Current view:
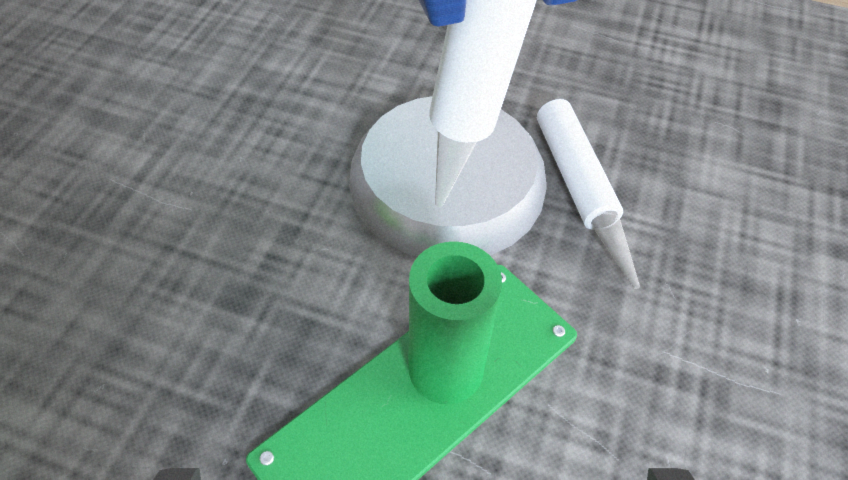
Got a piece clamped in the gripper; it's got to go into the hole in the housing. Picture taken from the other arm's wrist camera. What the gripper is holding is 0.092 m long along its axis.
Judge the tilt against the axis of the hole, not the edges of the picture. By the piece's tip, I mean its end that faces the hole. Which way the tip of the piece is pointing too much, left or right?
It points too much to the left.
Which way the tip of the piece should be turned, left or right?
It should be turned to the right.
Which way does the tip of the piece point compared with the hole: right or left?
Left
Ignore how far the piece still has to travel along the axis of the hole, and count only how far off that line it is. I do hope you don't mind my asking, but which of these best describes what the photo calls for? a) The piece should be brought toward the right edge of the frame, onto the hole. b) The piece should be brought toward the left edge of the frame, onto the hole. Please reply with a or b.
a
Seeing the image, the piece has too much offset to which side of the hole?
The left
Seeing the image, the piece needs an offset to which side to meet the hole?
The right
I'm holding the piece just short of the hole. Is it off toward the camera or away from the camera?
It's off away from the camera.
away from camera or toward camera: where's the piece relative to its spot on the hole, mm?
away from camera, 15.0 mm
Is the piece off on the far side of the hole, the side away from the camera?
Yes
